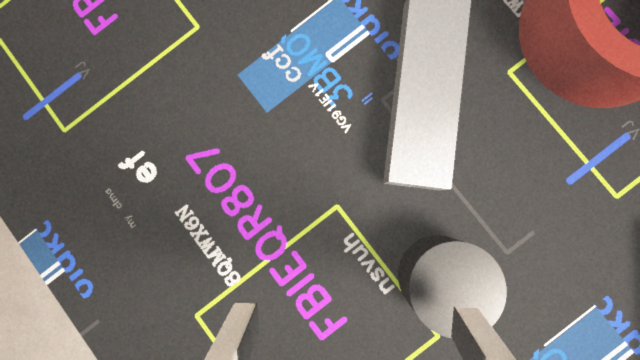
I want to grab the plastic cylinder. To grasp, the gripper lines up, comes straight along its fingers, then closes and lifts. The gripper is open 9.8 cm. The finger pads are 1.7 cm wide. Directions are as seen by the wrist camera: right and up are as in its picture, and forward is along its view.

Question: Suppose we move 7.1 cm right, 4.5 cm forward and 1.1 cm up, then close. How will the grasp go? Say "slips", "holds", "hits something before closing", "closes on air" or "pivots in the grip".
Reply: holds

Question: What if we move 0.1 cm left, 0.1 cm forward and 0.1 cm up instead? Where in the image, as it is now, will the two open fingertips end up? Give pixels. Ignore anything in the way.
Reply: (257, 314) and (450, 319)

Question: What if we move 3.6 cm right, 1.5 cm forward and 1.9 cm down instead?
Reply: (328, 340) and (507, 344)

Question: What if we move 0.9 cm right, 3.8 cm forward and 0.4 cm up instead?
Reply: (283, 286) and (441, 289)

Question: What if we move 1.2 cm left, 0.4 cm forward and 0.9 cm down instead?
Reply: (237, 331) and (425, 336)
